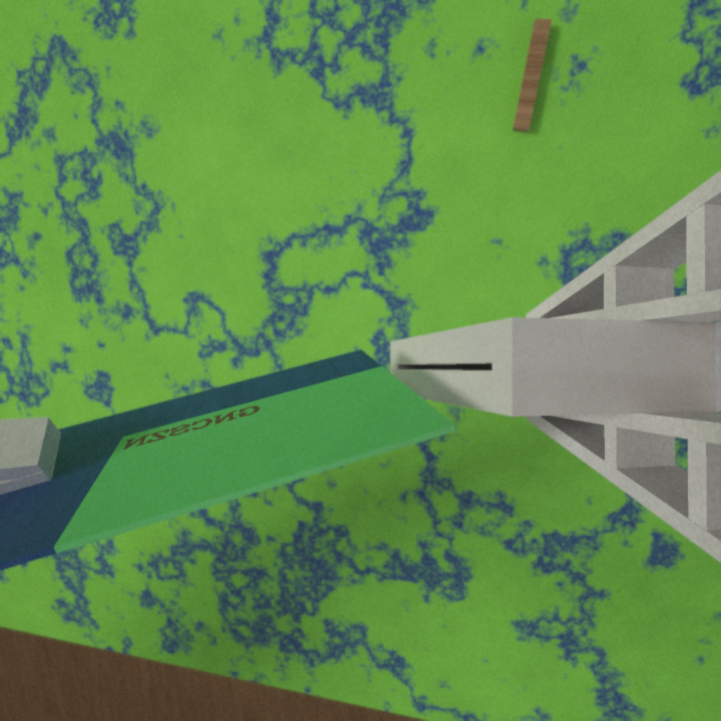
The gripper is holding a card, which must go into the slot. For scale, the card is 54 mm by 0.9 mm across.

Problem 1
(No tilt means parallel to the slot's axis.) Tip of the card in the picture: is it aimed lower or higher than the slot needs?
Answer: higher

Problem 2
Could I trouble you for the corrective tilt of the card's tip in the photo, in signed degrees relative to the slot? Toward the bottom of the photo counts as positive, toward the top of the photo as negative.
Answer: +15°

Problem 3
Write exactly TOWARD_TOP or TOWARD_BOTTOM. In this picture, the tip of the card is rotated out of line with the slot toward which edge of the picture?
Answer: TOWARD_TOP

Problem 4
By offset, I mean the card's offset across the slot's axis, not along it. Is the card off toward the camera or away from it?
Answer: toward

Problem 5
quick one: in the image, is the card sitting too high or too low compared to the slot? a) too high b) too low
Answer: b

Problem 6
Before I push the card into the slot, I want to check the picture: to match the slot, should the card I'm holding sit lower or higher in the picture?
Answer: higher

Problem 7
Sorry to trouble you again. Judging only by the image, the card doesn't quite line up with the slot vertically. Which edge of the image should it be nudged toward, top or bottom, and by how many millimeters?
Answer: Top, 2.3 mm
